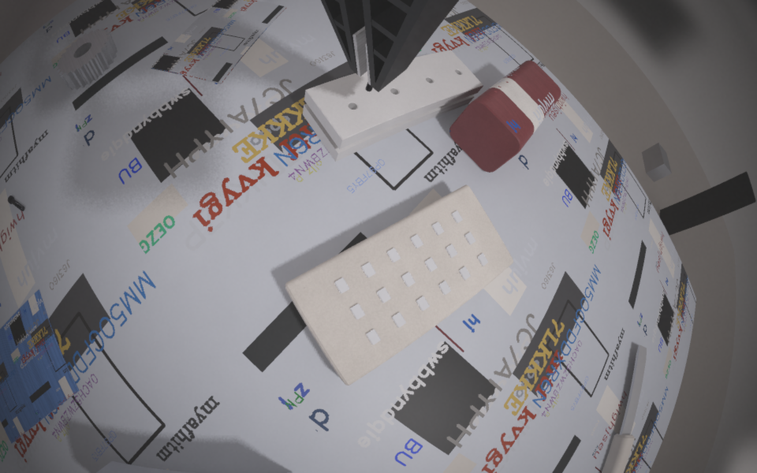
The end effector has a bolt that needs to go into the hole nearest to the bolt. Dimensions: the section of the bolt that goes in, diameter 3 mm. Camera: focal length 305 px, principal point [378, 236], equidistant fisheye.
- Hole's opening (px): [353, 105]
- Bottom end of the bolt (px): [368, 89]
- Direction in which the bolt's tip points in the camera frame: [-0.27, 0.27, 0.92]
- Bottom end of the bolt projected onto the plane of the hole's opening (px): [362, 106]
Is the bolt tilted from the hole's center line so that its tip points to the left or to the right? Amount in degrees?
Hard to tell from this view: somewhere between 10° left and 36° right. A closer look or another angle would help.
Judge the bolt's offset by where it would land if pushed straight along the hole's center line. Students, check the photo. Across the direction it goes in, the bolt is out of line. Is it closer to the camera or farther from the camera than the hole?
Farther
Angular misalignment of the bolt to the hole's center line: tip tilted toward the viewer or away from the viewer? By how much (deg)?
Unclear from this view: probably between 46° toward and 9° away. A closer look or another angle would help.
